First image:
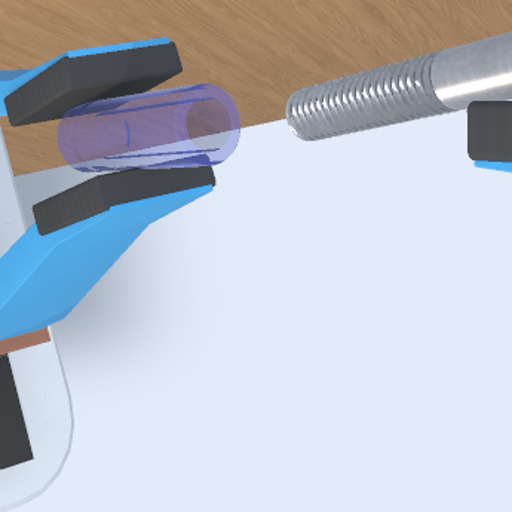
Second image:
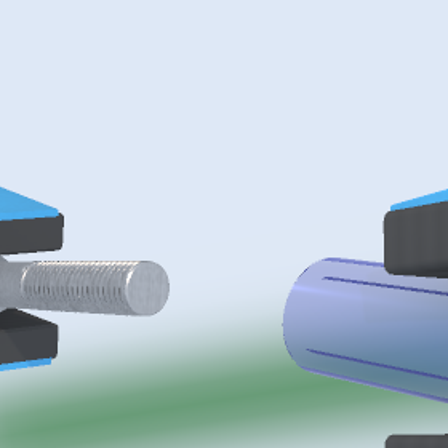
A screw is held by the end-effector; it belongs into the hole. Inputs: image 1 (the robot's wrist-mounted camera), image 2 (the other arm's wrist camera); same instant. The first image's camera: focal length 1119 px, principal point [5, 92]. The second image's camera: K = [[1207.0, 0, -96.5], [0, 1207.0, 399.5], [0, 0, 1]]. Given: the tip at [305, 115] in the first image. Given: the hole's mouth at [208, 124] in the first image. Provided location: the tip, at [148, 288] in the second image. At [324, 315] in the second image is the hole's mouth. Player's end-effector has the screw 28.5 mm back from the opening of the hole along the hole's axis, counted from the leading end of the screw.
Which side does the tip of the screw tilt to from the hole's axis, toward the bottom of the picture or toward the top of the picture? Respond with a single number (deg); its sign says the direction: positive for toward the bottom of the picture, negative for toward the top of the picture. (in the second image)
-5
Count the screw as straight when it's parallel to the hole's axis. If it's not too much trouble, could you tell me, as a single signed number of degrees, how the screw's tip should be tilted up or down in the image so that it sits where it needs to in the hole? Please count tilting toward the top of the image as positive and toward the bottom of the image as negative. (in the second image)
-5°
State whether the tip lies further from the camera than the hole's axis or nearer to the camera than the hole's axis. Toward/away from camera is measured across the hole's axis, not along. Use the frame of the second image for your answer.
nearer
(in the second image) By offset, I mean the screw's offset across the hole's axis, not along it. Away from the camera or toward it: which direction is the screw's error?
Toward the camera.
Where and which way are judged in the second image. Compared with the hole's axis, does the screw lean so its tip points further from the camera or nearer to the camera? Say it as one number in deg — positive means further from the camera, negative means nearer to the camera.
-1
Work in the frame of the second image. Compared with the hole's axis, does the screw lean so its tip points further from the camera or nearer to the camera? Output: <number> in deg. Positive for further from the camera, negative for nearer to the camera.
-1
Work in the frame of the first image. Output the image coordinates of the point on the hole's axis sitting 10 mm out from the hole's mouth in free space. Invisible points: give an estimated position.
[246, 120]
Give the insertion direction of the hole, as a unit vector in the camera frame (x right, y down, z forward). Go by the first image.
[-0.45, 0.09, 0.89]
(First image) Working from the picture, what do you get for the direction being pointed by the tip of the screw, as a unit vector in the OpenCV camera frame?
[-0.44, 0.18, 0.88]
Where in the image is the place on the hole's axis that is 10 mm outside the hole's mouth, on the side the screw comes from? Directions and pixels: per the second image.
[265, 305]
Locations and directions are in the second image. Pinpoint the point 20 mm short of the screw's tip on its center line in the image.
[67, 286]
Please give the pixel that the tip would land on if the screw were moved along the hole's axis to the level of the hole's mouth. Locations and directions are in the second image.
[299, 314]
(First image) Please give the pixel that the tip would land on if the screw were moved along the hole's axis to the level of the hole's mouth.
[189, 127]
